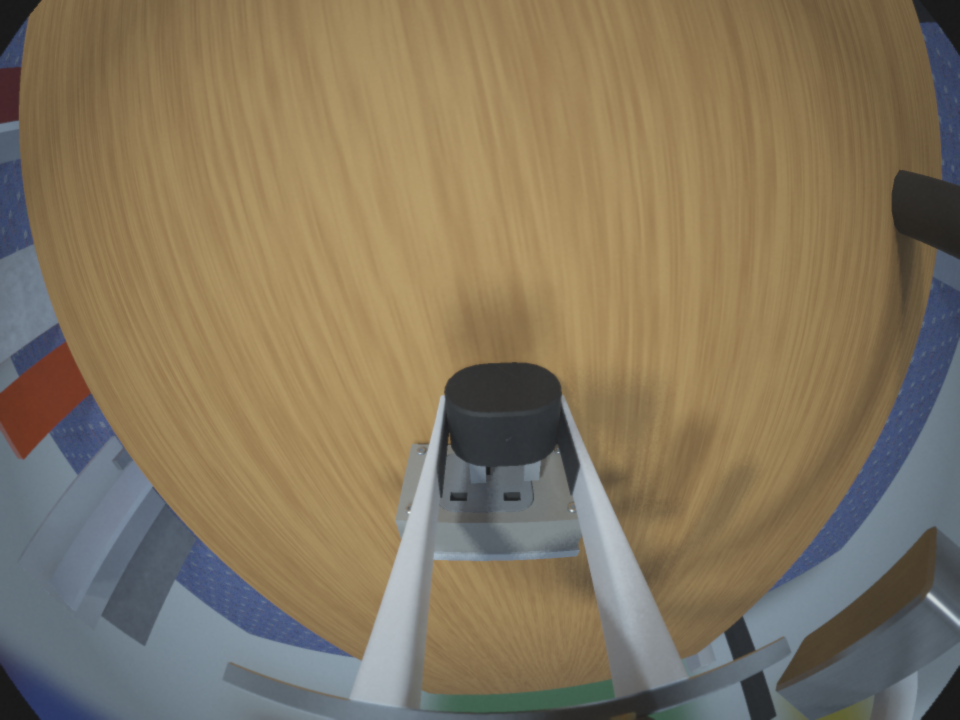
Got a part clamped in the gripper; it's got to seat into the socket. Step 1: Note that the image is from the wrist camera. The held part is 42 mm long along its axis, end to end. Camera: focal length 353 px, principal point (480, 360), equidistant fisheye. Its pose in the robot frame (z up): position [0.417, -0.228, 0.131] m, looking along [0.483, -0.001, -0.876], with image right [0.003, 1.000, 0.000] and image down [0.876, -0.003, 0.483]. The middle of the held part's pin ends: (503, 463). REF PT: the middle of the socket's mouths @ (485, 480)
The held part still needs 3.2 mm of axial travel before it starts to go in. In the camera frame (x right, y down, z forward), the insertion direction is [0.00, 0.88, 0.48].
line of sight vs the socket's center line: 42 degrees
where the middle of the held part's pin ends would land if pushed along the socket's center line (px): (503, 468)
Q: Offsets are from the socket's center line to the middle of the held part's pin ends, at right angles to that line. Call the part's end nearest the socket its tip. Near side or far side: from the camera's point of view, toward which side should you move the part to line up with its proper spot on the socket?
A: Near side
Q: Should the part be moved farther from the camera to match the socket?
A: No
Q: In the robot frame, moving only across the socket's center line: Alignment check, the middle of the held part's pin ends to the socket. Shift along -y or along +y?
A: -y
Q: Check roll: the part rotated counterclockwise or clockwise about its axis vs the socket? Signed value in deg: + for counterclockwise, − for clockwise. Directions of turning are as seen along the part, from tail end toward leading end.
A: 0
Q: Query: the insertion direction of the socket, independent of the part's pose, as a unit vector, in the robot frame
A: [1.00, 0.00, 0.00]
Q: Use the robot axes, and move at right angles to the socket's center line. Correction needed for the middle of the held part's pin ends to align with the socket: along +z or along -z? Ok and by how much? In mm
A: +z, 6.9 mm
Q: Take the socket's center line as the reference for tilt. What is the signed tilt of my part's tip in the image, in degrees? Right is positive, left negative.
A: 3°
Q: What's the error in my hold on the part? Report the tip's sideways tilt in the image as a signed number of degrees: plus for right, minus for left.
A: 3°
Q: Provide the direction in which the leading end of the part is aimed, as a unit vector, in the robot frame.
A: [1.00, 0.04, 0.00]
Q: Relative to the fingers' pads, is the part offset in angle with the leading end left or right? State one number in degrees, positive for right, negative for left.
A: 3
